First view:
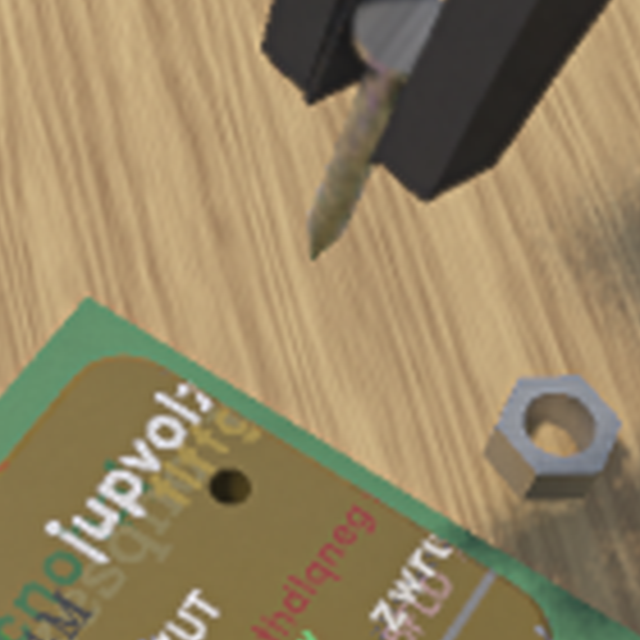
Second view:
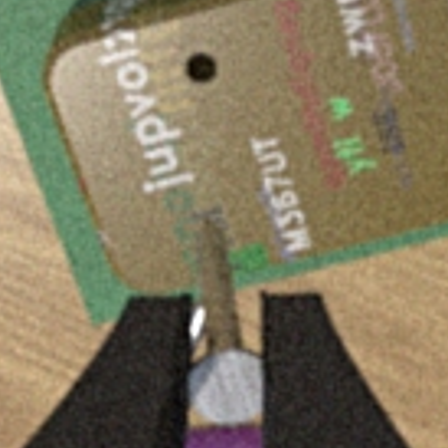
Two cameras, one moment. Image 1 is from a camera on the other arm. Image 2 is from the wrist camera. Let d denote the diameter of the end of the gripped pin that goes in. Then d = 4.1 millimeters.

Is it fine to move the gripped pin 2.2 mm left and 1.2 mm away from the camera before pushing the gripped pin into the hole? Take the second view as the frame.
Not yet. Tilt the gripped pin's back end 5° left, pivoting on its tip. Then make that move, and slide it straight in.
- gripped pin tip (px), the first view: (312, 257)
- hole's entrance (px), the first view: (229, 487)
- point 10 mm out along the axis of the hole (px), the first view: (239, 448)
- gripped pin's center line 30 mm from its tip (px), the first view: (390, 70)
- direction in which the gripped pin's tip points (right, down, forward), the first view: [-0.10, 0.35, 0.93]
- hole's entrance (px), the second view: (200, 68)
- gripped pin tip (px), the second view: (207, 219)
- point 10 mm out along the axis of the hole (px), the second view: (199, 93)
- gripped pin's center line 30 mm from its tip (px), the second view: (226, 357)
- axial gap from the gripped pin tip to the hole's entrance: 51.5 mm
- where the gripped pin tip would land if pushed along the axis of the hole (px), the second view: (214, 62)
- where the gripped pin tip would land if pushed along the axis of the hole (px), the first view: (247, 494)
